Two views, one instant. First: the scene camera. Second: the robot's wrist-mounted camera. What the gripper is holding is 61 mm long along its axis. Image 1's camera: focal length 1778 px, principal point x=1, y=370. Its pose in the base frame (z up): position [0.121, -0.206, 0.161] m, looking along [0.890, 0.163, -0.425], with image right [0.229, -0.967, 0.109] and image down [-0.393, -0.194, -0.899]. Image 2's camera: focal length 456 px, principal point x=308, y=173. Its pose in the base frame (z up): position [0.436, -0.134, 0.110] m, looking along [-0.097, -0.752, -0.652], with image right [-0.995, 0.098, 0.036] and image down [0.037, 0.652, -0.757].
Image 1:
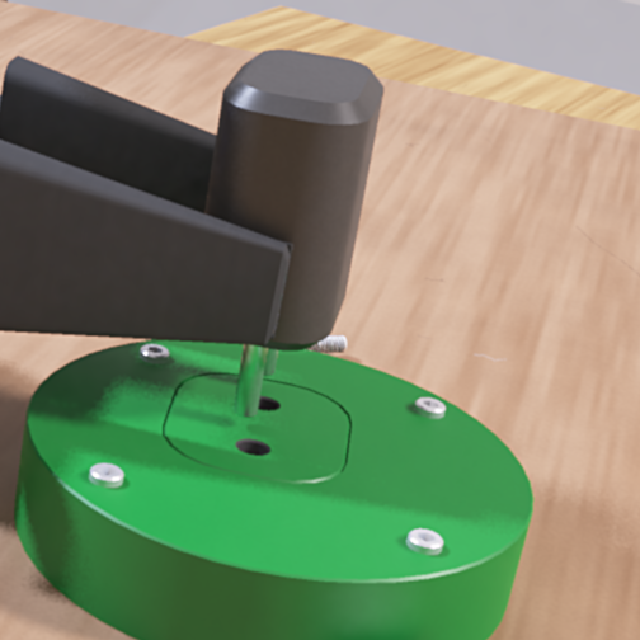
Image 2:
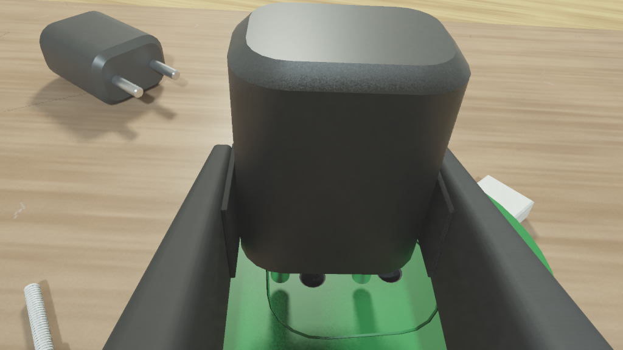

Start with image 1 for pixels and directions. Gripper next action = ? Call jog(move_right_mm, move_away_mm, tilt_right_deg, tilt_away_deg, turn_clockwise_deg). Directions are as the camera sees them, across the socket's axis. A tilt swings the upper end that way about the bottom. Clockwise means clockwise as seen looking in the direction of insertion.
jog(1.9, -7.9, 1, 1, -4)
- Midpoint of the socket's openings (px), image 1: x=258, y=424
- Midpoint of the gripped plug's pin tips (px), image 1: x=253, y=392
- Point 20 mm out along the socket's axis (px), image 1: x=277, y=324
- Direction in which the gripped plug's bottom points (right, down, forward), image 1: [-0.09, 0.90, 0.43]
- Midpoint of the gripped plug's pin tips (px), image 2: x=320, y=277
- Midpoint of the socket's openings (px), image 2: x=351, y=274
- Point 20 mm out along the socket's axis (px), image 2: x=360, y=217
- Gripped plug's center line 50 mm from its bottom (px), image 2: x=341, y=94
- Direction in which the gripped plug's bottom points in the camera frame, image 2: [-0.05, 0.75, 0.66]
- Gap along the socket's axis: 3 mm
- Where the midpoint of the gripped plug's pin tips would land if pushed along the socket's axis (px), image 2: x=320, y=283
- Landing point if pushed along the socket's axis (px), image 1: x=251, y=404
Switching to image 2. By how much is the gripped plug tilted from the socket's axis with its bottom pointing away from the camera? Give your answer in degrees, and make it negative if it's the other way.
+1
